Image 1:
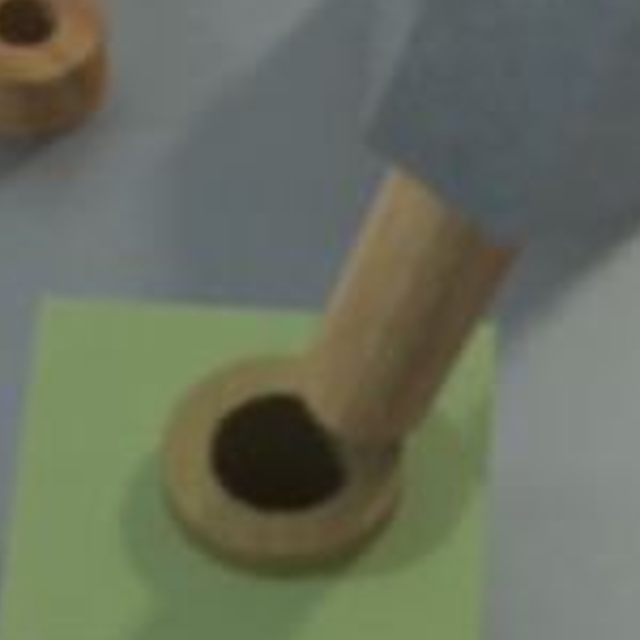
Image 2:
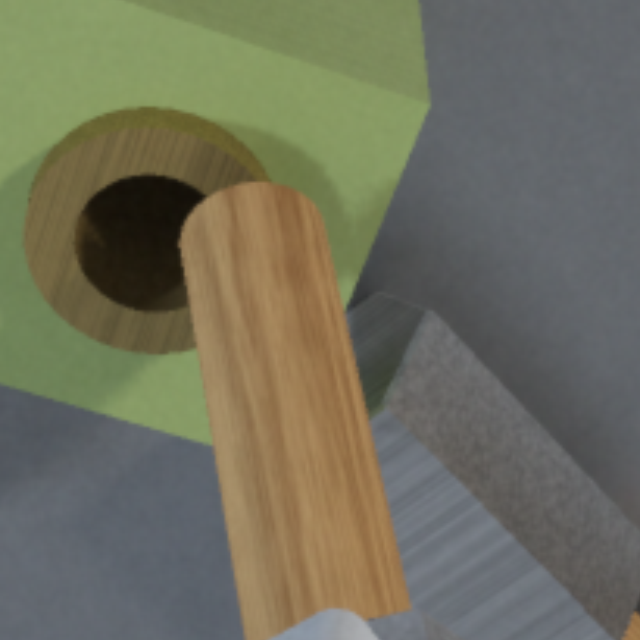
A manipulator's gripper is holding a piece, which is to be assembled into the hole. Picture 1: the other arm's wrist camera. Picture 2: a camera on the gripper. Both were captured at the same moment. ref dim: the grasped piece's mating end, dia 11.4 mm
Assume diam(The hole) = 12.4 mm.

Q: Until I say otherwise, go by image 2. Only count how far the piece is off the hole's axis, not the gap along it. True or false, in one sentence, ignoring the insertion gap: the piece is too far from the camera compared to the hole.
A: False, it is not too far from the camera.
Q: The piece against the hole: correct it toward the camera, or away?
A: away
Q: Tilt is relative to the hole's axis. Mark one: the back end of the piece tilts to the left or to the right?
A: right
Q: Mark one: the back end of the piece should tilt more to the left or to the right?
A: left
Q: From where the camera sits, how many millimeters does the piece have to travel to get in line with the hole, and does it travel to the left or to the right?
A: 8 mm, to the left
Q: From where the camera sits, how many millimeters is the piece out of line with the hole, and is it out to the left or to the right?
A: 8 mm, to the right
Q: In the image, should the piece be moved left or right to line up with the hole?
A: Left
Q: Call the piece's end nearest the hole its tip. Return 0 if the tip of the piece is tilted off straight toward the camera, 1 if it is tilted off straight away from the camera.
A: 0
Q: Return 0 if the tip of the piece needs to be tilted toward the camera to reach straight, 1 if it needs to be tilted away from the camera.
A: 1
